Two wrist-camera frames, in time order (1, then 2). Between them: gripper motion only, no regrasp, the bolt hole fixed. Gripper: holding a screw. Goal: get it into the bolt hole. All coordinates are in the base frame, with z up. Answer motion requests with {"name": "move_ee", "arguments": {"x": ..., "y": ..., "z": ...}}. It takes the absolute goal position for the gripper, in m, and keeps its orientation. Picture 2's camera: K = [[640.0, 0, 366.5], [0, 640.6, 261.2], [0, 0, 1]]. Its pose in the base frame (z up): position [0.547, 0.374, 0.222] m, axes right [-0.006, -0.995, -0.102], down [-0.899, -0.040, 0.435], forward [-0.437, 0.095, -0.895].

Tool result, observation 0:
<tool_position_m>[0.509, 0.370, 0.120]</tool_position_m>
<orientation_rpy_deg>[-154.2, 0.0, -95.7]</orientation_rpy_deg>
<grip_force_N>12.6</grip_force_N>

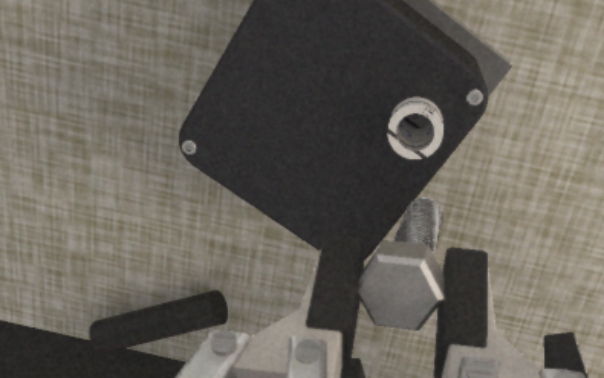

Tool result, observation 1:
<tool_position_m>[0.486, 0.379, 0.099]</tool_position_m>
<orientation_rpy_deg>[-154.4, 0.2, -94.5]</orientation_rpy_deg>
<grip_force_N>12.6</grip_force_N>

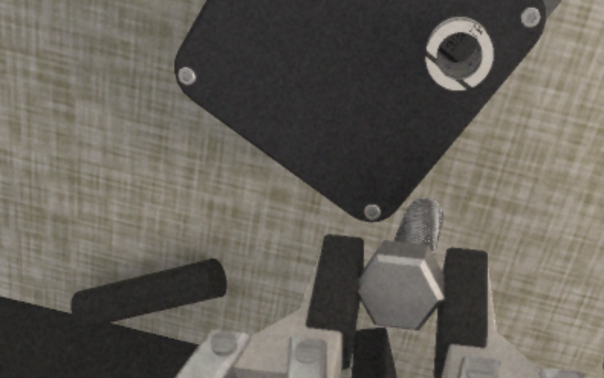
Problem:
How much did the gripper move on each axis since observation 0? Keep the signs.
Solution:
[-0.023, 0.009, -0.021]
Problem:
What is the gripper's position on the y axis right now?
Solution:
0.379
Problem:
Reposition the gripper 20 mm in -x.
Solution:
{"name": "move_ee", "arguments": {"x": 0.466, "y": 0.379, "z": 0.099}}
